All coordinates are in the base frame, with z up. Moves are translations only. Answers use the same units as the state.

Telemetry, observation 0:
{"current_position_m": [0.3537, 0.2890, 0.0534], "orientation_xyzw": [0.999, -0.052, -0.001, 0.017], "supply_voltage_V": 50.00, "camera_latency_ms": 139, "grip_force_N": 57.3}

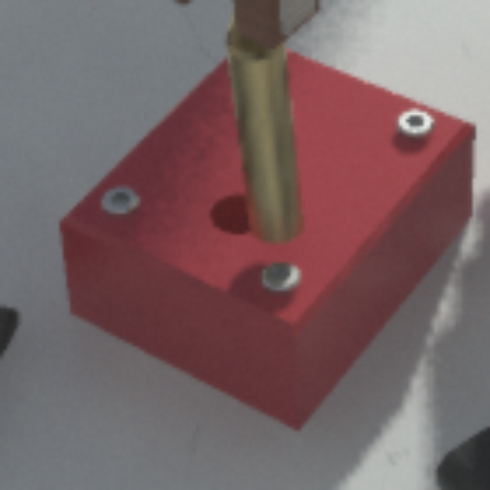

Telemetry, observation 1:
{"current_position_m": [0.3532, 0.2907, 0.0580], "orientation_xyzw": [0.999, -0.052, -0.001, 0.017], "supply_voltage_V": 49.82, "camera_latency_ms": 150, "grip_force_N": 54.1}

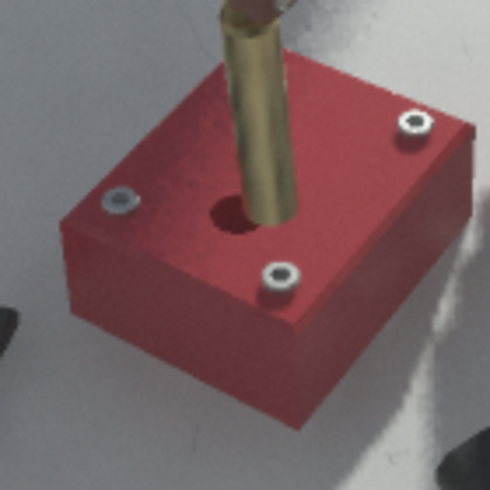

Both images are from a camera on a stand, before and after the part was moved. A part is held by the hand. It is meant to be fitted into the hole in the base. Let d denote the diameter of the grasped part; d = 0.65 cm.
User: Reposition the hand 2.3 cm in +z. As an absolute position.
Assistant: [0.3532, 0.2907, 0.0810]
